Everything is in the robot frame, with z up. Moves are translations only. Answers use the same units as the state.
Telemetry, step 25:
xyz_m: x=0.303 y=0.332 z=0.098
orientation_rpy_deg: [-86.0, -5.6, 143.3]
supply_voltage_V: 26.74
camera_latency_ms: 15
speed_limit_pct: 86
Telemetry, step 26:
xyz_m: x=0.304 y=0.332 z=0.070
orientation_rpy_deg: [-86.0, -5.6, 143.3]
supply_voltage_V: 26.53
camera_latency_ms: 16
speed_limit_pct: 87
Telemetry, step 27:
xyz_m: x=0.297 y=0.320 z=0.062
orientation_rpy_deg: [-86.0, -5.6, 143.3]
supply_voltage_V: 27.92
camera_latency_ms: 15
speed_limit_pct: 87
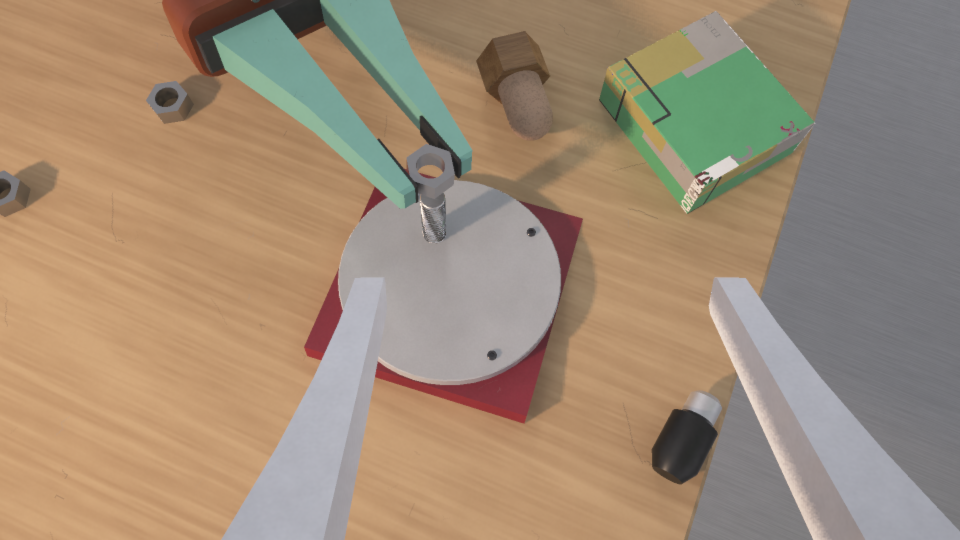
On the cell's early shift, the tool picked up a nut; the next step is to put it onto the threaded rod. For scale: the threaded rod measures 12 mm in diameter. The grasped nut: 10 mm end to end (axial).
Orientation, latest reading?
[-86.0, -5.6, 143.3]
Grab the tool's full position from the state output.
x=0.297 y=0.320 z=0.062
